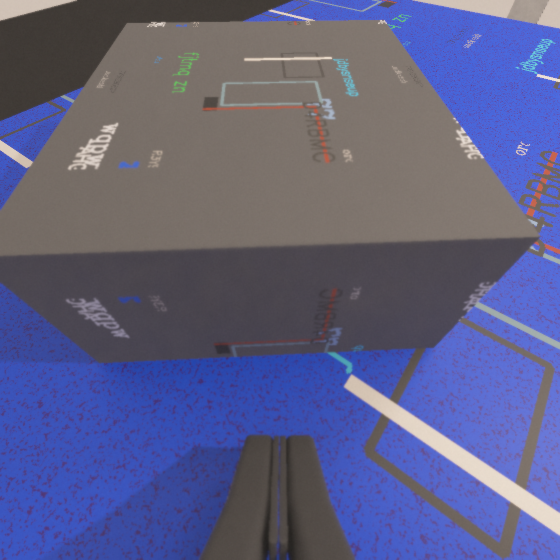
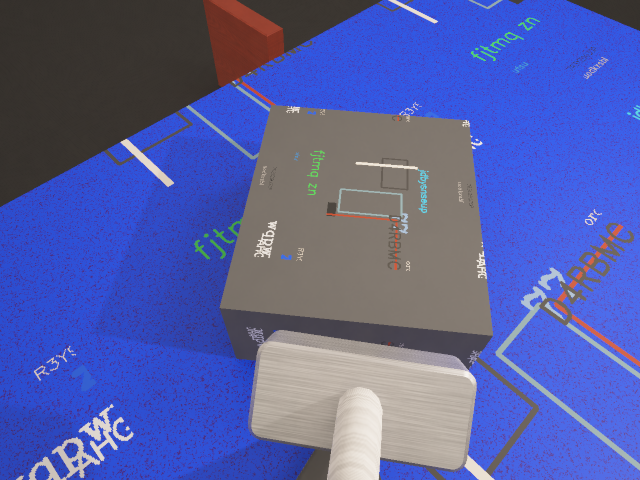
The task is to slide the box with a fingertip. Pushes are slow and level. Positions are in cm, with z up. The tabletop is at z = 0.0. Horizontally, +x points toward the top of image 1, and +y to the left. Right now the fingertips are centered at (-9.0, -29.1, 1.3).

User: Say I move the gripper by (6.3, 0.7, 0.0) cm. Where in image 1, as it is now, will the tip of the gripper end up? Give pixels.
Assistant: (264, 296)

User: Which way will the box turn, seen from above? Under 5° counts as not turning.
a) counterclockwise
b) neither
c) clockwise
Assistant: b
